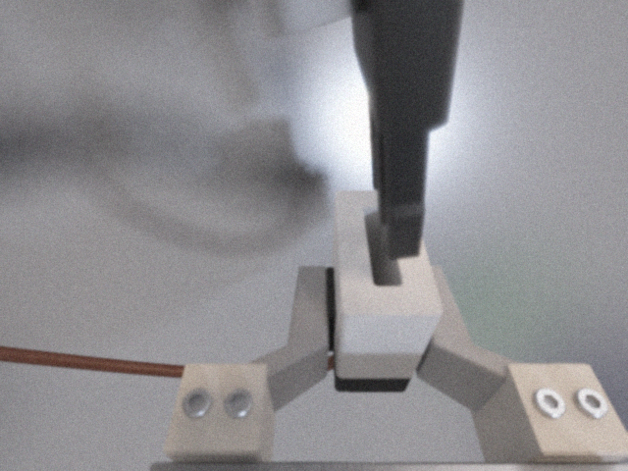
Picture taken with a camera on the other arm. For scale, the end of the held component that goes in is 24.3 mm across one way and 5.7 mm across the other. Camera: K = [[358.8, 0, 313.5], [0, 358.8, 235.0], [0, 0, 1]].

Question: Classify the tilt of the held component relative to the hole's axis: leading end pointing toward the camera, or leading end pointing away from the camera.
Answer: away
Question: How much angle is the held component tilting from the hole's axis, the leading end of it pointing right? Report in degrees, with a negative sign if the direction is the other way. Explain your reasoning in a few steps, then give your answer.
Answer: Leading end at (393, 216)
30 mm back along its center line: (393, 74)
If it were straight, that would be at (426, 65)
The difference has a component of 30.1 px left
At about 7.04 px/mm, that's 30.1 / 7.04 = 4.3 mm
Its rear end leans asin(4.3 / 30) = 8° that way, so its leading end points right
=> 8
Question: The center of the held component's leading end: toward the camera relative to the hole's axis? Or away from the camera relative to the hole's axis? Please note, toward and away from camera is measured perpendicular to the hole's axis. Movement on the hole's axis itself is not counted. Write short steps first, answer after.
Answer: Leading end at (393, 216), hole at (380, 242)
Gap along the axis ≈ 10.2 mm
Pushed straight in, it lands at (386, 249)
Its miss has a component of 5.4 px toward the camera
Scale that way ≈ 3.17 px/mm
Offset = 5.4 / 3.17 = 1.7 mm
=> toward
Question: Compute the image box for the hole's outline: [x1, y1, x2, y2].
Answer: [362, 206, 403, 286]
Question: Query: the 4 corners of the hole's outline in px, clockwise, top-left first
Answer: (362, 206), (386, 206), (403, 286), (373, 286)
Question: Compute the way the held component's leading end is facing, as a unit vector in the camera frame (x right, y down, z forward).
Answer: [0.17, 0.64, 0.75]
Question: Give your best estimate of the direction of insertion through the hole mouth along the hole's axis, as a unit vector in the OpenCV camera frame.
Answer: [0.00, 0.70, 0.72]
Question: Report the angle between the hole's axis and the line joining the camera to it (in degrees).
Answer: 44 degrees
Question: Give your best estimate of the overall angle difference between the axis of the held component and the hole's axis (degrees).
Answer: 10 degrees
